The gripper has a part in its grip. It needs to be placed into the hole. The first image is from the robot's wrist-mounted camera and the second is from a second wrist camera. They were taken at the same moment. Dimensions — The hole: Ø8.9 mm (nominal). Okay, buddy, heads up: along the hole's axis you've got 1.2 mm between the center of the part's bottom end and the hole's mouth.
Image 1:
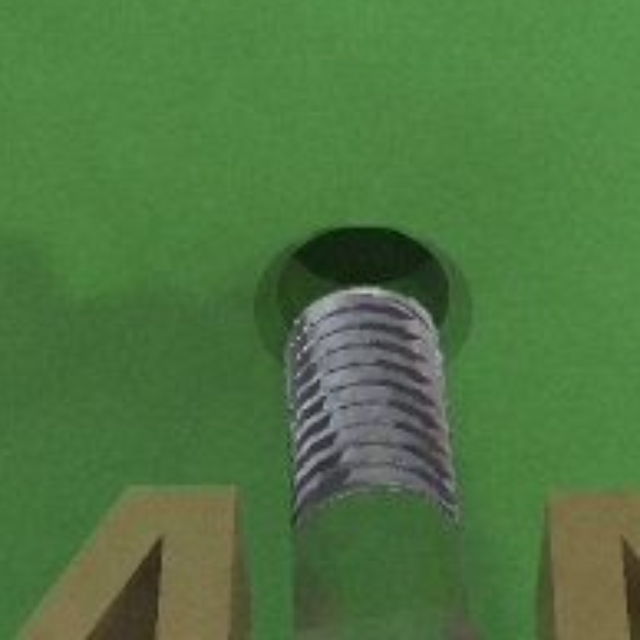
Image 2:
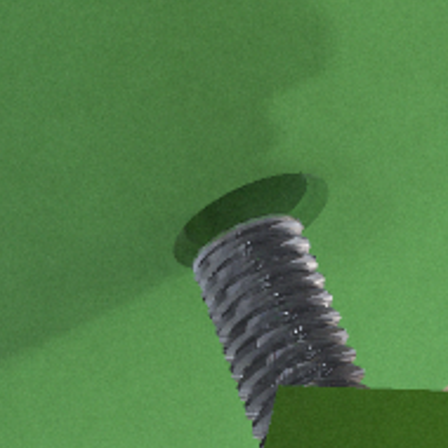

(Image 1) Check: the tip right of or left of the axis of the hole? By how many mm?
0 mm
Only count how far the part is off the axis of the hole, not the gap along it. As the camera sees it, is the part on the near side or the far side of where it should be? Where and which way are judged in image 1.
the far side
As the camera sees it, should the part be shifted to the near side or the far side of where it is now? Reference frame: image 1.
the near side
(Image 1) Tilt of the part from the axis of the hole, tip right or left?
Left
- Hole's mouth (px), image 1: (363, 311)
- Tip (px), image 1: (362, 342)
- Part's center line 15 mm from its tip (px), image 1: (378, 583)
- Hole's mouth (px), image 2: (252, 222)
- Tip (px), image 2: (245, 242)
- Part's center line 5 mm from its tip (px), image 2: (272, 312)
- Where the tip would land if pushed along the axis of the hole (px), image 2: (239, 226)
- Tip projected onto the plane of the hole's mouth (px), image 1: (362, 325)
